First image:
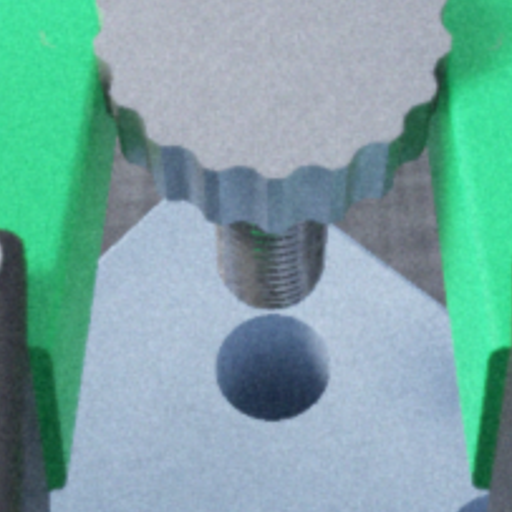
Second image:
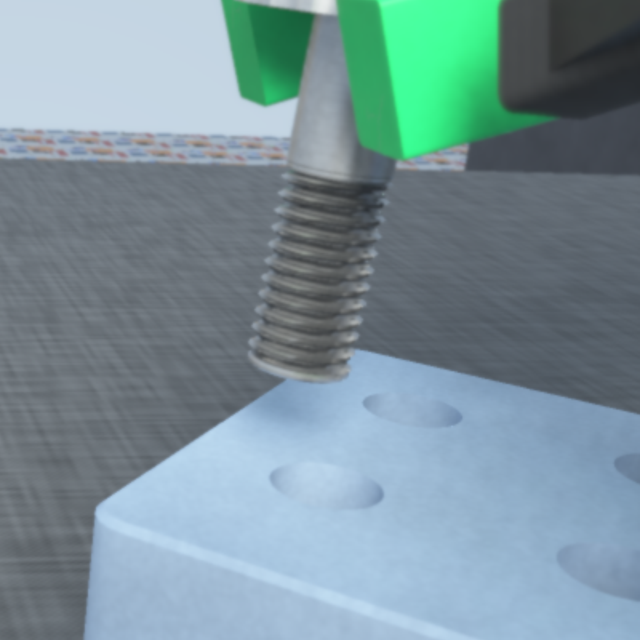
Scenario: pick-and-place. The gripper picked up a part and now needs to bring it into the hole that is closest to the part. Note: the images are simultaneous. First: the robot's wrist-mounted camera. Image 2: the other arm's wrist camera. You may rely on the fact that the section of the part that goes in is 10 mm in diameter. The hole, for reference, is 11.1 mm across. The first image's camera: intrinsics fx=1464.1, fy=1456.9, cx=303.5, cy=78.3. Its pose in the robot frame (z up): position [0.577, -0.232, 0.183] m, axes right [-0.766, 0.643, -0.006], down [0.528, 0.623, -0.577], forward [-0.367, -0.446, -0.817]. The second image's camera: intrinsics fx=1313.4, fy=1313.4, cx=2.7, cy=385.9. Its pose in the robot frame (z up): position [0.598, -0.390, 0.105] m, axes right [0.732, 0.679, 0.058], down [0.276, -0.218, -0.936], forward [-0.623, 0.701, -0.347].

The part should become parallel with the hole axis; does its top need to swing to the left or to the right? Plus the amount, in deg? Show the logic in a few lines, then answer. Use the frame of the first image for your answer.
Tip at (271, 262)
30 mm back along its center line: (272, 97)
If it were straight, that would be at (261, 71)
The difference has a component of 9.4 px to the right
At about 13.6 px/mm, that's 9.4 / 13.6 = 0.7 mm
Its top leans asin(0.7 / 30) = 1° that way, so its tip points to the left
Final answer: left, 1 degree
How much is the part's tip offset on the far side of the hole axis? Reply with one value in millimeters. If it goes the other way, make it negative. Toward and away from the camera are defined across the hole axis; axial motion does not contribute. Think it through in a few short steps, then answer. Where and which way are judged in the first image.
The first image: tip at (271, 262), hole at (273, 366)
The second image: tip at (297, 367), hole at (326, 485)
Let g be the gap along the axis, d the offset away from the first image's camera, and s the offset to the right in the first image
s ≈ 0.4 mm
In the first image it looks 9.3 mm out along the axis: 0.41 g + 0.91 d = 9.3
In the second image it looks 10.6 mm out along the axis: 0.92 g - 0.18 d + 0.35 s = 10.6
Solving: g = 12.3 mm, d = 4.7 mm
Final answer: 4.7
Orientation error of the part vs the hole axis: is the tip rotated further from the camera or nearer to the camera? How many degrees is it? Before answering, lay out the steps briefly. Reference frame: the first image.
Tip at (271, 262)
30 mm back along its center line: (272, 97)
If it were straight, that would be at (261, 71)
The difference has a component of 26.1 px nearer to the camera
At about 11.07 px/mm, that's 26.1 / 11.07 = 2.4 mm
Its top leans asin(2.4 / 30) = 5° that way, so its tip points further from the camera
Final answer: further, 5 degrees
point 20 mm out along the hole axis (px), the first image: (267, 268)
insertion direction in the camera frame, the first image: [0.01, 0.58, 0.82]
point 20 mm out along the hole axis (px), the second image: (356, 291)
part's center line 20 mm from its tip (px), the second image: (341, 158)
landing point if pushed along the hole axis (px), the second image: (280, 484)
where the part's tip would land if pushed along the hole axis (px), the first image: (274, 321)
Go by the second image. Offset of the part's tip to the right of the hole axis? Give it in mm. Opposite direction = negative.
-4.4
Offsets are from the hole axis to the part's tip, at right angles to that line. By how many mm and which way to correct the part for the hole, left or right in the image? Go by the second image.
4.4 mm right
